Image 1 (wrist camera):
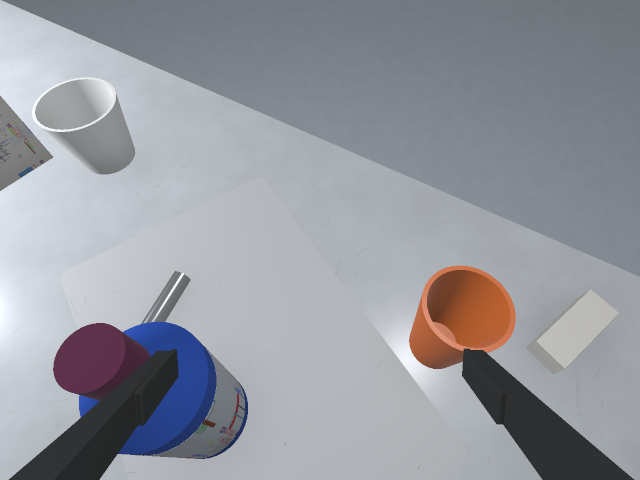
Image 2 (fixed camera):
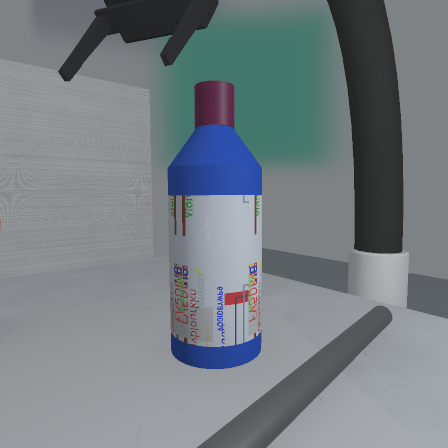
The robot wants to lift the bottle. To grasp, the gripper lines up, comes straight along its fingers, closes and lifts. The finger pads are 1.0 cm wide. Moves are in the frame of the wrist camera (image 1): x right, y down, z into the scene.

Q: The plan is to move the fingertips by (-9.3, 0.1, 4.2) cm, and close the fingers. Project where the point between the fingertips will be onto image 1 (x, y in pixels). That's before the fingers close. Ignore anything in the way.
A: (108, 333)

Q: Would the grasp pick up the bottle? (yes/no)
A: yes

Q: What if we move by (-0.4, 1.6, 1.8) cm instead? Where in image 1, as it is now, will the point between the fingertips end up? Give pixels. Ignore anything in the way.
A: (310, 389)

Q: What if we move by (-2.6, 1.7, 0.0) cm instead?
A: (240, 414)
